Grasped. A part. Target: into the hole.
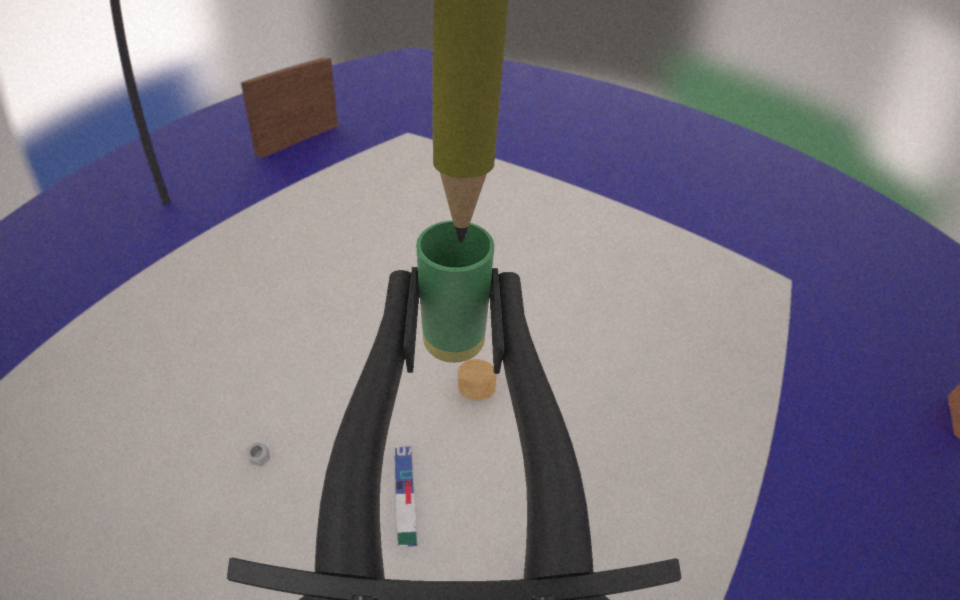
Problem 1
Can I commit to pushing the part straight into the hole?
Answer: Yes. It's lined up and straight, so push it straight in.
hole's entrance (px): (455, 243)
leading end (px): (461, 240)
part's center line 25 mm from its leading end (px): (463, 170)
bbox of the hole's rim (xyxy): [420, 222, 490, 267]
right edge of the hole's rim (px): (490, 244)
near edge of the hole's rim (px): (454, 267)
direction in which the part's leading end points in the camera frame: [-0.05, 0.67, 0.74]
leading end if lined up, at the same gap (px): (455, 241)
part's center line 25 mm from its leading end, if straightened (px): (463, 170)
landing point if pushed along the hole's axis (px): (460, 242)
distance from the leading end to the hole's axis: 1.8 mm
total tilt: 0°
